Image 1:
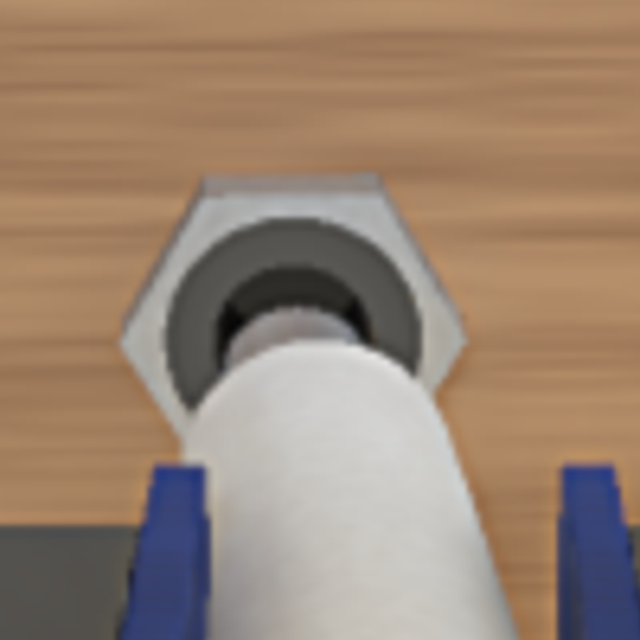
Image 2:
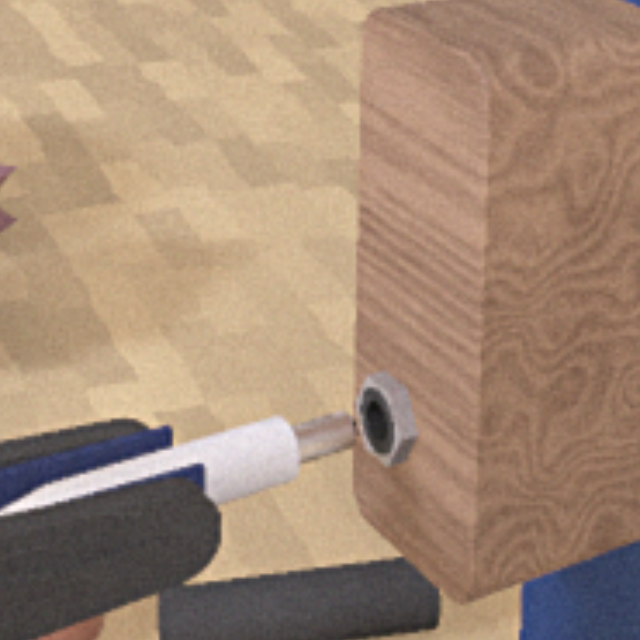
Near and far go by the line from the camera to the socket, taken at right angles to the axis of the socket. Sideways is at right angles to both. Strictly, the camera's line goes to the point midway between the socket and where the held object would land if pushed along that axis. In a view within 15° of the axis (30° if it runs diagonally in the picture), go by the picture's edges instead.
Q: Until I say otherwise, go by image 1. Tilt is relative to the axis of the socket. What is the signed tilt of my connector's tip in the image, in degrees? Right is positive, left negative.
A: -3°
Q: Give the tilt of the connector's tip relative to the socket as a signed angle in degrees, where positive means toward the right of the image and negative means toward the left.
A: -3°
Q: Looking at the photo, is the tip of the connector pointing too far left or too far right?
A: It's pointing too far left.
